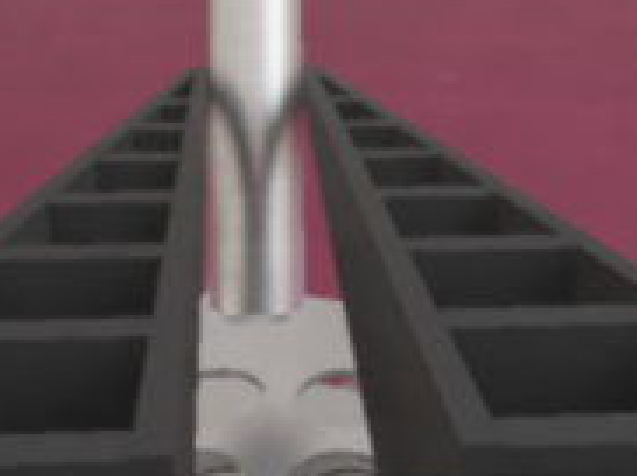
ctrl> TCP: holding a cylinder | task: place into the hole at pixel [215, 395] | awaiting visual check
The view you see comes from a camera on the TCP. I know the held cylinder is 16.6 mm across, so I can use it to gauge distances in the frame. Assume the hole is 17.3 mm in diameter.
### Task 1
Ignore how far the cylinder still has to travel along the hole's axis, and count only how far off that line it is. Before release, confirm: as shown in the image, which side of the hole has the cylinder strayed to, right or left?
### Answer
Right

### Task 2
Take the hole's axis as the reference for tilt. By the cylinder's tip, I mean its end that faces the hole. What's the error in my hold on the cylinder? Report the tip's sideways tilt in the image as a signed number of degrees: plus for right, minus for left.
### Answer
-4°

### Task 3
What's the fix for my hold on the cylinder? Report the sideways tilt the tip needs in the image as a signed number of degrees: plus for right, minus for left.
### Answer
4°

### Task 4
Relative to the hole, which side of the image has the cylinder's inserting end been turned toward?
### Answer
Left

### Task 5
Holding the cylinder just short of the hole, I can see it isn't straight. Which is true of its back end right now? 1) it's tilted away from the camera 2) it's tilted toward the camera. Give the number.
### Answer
1

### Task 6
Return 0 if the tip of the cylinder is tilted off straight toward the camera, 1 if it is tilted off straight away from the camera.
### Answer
0
